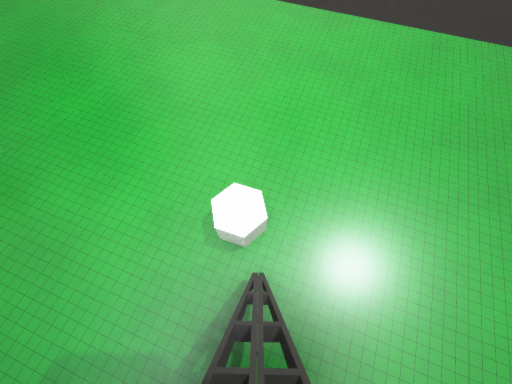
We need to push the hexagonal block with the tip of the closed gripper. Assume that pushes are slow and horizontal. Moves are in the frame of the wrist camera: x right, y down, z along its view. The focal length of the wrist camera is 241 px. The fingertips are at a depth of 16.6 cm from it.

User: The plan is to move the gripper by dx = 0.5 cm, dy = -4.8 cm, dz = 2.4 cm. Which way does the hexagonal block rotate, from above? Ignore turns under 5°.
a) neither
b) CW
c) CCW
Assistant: c

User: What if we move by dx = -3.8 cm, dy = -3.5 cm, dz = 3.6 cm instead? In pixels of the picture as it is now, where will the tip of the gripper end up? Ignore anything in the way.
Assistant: (212, 218)

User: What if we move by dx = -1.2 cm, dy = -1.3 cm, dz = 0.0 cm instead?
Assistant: (241, 257)
